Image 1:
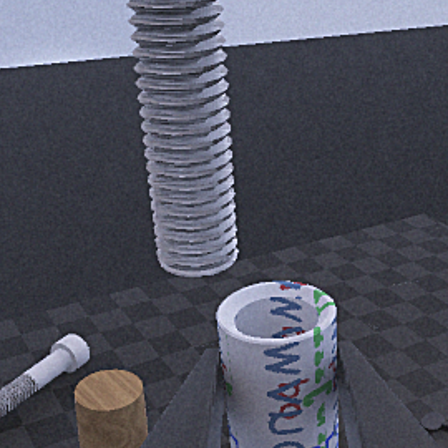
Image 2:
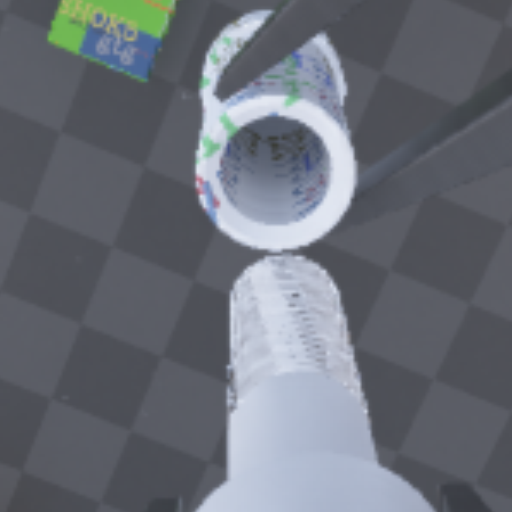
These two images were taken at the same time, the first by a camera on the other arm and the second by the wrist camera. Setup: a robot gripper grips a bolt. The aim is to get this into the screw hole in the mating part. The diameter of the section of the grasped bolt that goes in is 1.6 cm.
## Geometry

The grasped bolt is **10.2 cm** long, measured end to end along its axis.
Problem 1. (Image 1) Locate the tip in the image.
(198, 258)
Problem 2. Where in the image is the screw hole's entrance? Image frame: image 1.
(276, 309)
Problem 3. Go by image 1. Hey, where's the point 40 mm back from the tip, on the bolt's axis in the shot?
(179, 52)
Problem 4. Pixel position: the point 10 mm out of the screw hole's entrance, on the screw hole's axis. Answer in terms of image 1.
(273, 262)
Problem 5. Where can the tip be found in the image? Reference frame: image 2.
(285, 306)
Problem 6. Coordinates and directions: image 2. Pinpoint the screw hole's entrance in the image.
(275, 174)
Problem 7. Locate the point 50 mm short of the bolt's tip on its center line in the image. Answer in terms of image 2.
(298, 432)
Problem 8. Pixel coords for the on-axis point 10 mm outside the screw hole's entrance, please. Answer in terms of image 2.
(276, 192)
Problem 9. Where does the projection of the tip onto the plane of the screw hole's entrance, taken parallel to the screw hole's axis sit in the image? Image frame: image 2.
(285, 290)
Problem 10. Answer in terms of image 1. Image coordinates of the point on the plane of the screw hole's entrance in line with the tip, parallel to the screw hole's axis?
(202, 289)
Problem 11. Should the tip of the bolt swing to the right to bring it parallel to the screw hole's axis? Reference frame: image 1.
yes
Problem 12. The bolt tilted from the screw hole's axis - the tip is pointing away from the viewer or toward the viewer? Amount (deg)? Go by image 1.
away, 2 deg
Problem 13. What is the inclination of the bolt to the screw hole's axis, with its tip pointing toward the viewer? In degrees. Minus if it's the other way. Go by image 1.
-2
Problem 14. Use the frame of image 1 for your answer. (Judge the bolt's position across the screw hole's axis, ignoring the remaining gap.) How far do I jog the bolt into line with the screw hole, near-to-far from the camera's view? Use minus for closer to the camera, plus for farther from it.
-10 mm
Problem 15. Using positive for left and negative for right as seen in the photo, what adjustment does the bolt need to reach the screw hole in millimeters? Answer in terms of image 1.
-14 mm
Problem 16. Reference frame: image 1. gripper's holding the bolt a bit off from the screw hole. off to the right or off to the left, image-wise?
to the left
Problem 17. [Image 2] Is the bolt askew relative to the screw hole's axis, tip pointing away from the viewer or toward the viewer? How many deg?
away, 3 deg
